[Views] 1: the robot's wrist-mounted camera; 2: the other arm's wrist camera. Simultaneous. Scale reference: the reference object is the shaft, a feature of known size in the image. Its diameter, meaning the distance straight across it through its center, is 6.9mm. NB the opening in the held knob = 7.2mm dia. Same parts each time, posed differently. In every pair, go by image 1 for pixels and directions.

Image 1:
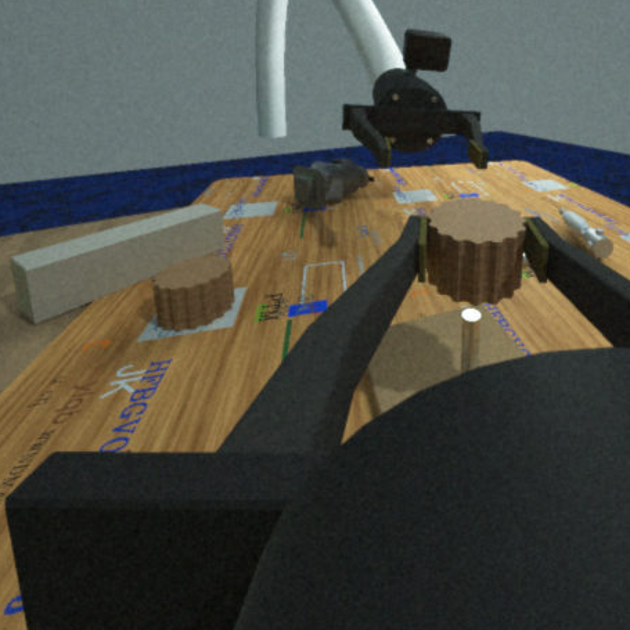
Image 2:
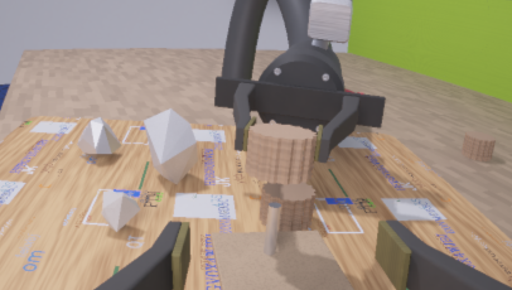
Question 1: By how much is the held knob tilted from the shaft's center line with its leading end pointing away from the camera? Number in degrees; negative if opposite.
5
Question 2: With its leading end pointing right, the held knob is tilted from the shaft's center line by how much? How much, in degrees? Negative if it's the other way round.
-1
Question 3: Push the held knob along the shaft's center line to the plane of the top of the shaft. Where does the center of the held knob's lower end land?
[472, 317]

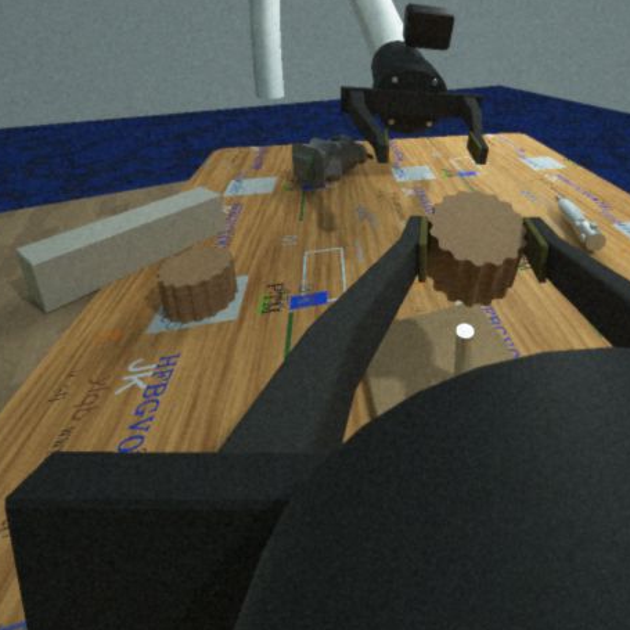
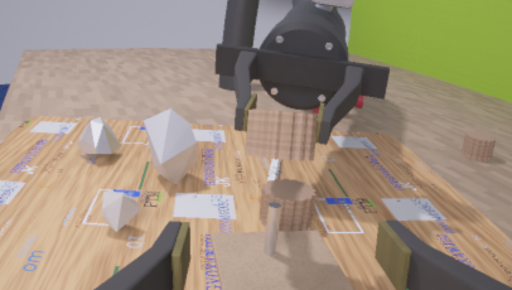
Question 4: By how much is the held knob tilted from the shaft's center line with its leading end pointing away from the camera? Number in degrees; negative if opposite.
17
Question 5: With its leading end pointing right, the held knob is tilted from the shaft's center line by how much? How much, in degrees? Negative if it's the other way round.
-5
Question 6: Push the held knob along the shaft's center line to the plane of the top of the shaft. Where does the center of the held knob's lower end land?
[465, 324]

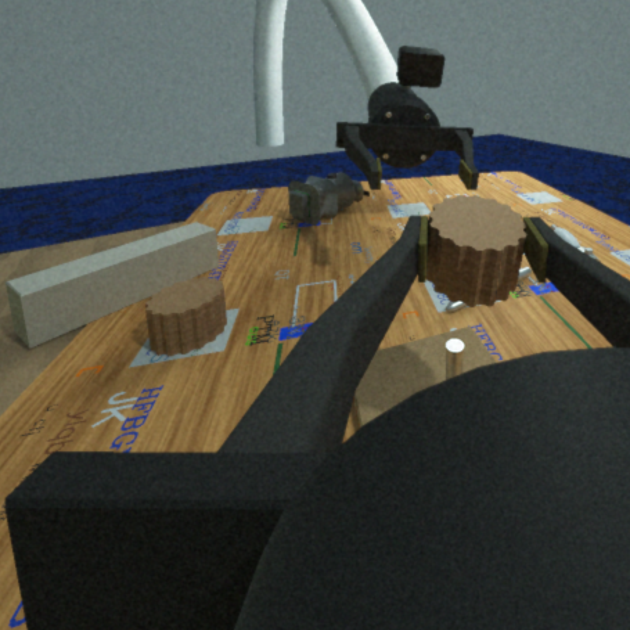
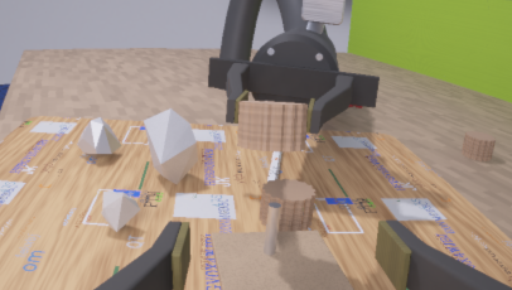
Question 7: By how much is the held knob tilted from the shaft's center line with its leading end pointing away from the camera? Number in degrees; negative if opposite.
11
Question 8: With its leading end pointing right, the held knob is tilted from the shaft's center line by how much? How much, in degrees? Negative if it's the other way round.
-5
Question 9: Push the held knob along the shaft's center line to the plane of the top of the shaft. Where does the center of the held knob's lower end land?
[468, 347]
